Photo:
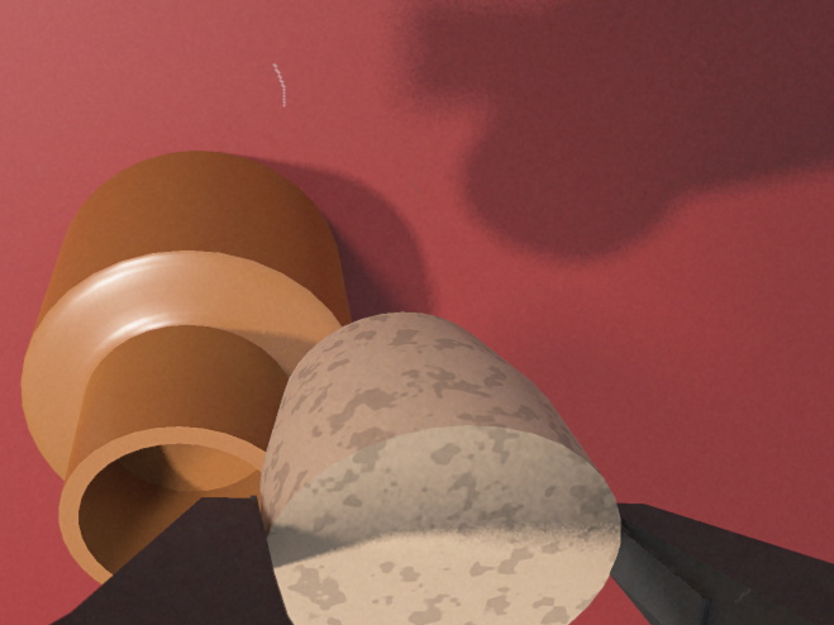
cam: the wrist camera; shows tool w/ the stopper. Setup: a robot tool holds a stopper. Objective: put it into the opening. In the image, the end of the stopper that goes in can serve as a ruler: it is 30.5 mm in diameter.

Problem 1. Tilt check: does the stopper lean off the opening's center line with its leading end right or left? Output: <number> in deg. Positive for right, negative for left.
-3
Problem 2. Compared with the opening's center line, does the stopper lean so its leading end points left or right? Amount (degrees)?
Left, 3°
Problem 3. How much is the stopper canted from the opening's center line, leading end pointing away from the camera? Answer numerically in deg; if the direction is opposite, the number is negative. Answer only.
0
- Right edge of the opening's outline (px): [287, 522]
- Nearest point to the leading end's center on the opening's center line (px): [178, 589]
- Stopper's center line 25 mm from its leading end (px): [434, 563]
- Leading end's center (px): [388, 406]
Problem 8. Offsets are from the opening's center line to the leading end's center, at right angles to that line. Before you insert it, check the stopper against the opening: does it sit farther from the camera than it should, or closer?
Closer
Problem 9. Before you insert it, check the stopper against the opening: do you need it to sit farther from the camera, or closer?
Farther
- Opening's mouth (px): [182, 526]
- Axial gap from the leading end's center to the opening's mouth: 12.7 mm
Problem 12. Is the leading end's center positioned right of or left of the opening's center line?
Right
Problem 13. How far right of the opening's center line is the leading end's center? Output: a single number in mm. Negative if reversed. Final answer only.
26.9
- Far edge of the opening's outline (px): [191, 596]
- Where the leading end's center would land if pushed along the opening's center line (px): [375, 346]
